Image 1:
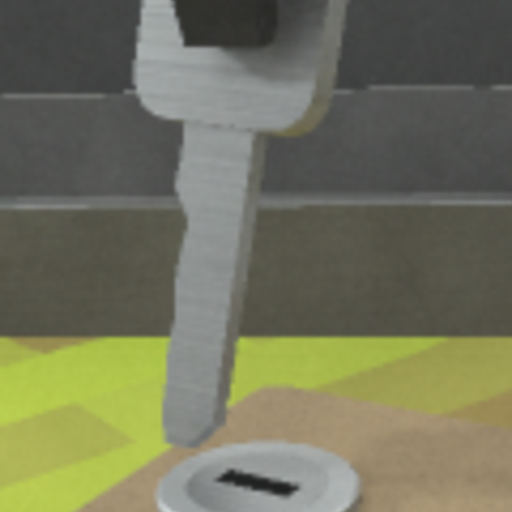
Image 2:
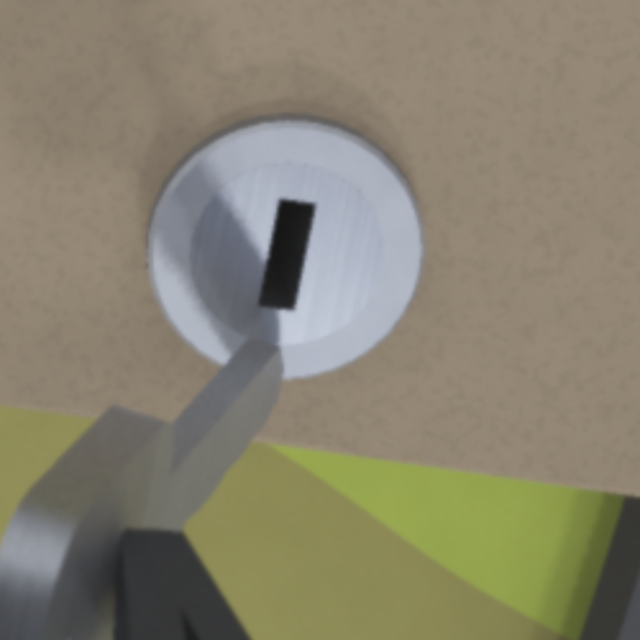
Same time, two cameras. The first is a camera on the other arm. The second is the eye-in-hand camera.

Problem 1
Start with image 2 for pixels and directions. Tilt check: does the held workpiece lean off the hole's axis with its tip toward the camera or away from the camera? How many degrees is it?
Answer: away, 10 degrees
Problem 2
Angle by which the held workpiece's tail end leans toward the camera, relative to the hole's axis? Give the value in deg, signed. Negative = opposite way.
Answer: 10
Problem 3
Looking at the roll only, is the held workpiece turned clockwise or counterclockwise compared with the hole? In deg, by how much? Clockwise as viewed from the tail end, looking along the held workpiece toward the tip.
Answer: clockwise, 1 degree
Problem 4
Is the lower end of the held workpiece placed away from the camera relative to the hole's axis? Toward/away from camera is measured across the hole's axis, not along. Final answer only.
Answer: yes
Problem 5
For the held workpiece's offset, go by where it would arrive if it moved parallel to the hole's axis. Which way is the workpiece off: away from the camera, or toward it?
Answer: away
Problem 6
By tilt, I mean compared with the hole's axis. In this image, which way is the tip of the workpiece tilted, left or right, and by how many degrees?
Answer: Right, 20 degrees
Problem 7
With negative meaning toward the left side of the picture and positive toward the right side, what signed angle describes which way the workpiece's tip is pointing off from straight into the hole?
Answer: +20°
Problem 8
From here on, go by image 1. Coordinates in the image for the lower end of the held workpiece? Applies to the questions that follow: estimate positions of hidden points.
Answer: [181, 445]
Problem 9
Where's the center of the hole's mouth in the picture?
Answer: [258, 483]
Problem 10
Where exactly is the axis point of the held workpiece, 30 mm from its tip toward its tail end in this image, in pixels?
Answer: [224, 132]
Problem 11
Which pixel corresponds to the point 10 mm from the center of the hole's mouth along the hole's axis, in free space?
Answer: [250, 388]
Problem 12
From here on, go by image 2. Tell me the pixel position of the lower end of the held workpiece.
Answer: [265, 379]
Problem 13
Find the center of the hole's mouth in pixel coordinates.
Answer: [286, 254]
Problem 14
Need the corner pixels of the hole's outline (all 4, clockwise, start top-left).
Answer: [278, 197], [316, 203], [294, 311], [257, 305]
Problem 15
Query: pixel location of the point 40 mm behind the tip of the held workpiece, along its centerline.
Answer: [72, 611]
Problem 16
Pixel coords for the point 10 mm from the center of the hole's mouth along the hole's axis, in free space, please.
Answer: [302, 309]
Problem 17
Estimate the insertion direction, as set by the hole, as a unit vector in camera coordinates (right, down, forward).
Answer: [0.01, -0.29, 0.96]
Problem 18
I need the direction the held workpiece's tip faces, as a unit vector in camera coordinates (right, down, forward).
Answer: [0.37, -0.20, 0.91]
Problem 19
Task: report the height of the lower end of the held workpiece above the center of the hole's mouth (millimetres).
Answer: 2.3 mm
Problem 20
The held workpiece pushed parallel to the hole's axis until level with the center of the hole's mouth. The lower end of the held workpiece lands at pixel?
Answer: [262, 366]
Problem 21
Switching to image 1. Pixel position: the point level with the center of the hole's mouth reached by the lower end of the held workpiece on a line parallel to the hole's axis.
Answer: [183, 466]
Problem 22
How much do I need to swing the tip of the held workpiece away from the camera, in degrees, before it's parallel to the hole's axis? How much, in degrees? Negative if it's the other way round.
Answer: 17
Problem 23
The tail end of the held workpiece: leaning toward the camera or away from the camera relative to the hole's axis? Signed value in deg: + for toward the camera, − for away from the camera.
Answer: -17
